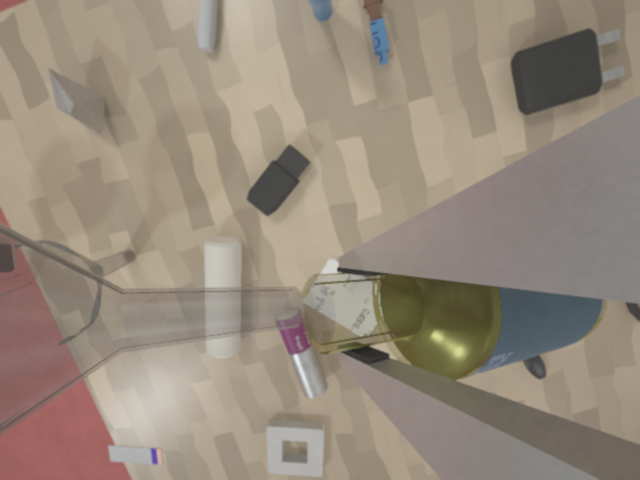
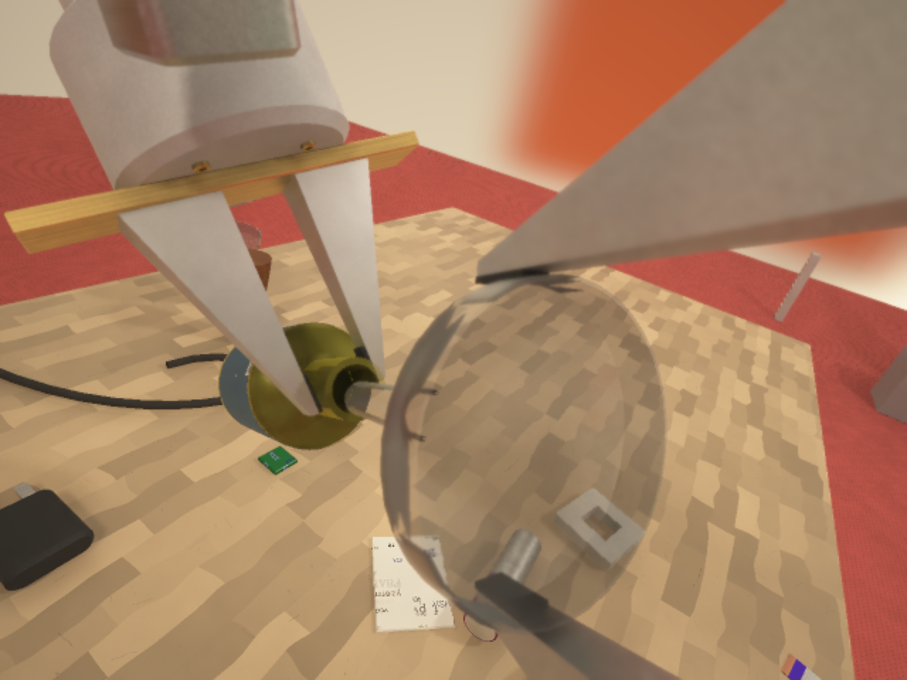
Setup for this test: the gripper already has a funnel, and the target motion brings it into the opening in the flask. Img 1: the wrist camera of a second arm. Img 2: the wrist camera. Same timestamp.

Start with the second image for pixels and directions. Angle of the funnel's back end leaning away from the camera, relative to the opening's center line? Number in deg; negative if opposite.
1

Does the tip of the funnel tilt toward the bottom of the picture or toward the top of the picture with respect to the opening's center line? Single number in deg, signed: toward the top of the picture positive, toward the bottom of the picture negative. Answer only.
3

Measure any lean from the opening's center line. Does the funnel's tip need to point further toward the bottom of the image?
Yes

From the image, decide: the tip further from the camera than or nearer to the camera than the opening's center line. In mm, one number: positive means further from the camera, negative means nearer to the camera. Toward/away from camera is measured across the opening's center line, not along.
-1.0
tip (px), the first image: (295, 306)
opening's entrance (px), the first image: (318, 313)
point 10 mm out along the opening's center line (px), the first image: (285, 317)
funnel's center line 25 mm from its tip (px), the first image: (198, 314)
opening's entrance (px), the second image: (356, 389)
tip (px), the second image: (360, 398)
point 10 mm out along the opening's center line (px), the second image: (368, 390)
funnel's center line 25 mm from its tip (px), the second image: (396, 407)
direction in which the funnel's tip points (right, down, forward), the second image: [-0.57, -0.01, 0.82]
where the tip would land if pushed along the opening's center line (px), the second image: (352, 397)
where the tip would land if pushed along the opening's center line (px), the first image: (315, 304)
